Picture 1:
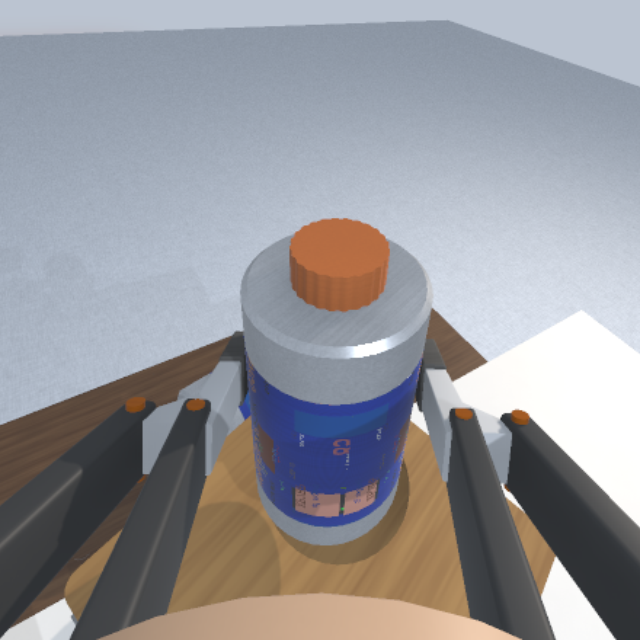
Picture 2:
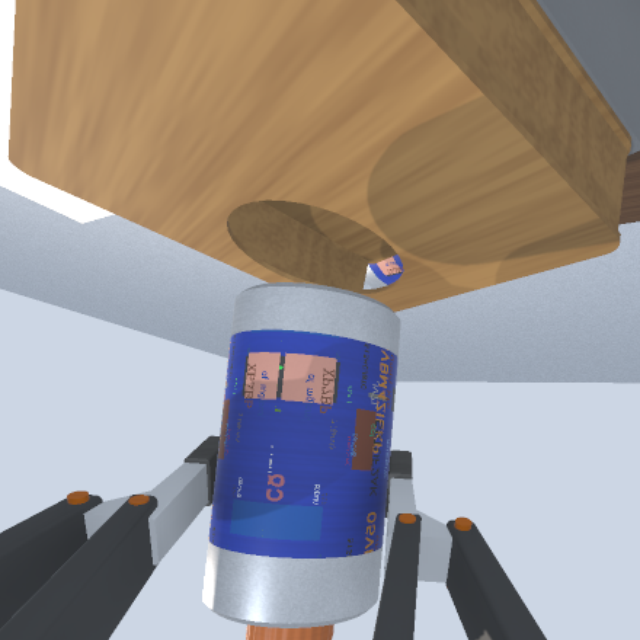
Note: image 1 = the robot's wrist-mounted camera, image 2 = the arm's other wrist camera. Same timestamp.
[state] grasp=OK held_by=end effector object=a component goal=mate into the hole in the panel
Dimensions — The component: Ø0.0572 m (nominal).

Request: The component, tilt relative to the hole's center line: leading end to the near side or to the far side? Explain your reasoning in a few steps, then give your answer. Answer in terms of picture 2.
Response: If it were straight, the component would be seen about 71° from end-on
It's seen about 74° from end-on
Its rear end leans 74 - 71 = 3° to the far side, so its leading end points to the near side
Answer: near side
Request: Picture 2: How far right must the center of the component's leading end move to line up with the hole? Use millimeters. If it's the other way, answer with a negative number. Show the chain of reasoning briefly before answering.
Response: Leading end at (321, 310), hole at (318, 255)
Gap along the axis ≈ 23.9 mm
Pushed straight in, it lands at (334, 248)
Its miss has a component of 14.5 px right
Scale that way ≈ 2.8 px/mm
Offset = 14.5 / 2.8 = 5.2 mm
Answer: -5.2
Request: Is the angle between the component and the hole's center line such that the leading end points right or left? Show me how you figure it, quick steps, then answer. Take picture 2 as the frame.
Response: Leading end at (321, 310)
50 mm back along its center line: (308, 450)
If it were straight, that would be at (291, 448)
The difference has a component of 16.5 px right
At about 2.98 px/mm, that's 16.5 / 2.98 = 5.5 mm
Its rear end leans asin(5.5 / 50) = 6° that way, so its leading end points left
Answer: left
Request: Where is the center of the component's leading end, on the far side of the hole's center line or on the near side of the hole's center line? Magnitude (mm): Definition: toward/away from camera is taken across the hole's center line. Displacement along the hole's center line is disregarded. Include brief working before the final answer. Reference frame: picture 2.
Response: Picture 2: leading end at (321, 310), hole at (318, 255)
Picture 1: leading end at (328, 468), hole at (338, 477)
Let g be the gap along the axis, d the offset away from picture 2's camera, and s the offset to the right in picture 2
s ≈ 5.2 mm
In picture 2 it looks 17.8 mm out along the axis: 0.91 g + 0.42 d - 0.01 s = 17.8
In picture 1 it looks 1.9 mm out along the axis: 0.43 g + 0.9 d - 0.03 s = 1.9
Solving: g = 23.8 mm, d = -9.1 mm
Answer: near side, 9.1 mm
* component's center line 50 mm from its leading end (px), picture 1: (332, 388)
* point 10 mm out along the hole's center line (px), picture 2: (312, 279)
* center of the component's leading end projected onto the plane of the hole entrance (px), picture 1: (321, 494)
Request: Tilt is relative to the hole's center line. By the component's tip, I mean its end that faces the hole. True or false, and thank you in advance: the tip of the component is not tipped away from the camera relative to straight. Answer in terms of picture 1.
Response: True
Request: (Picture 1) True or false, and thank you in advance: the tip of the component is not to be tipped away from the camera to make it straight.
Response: False
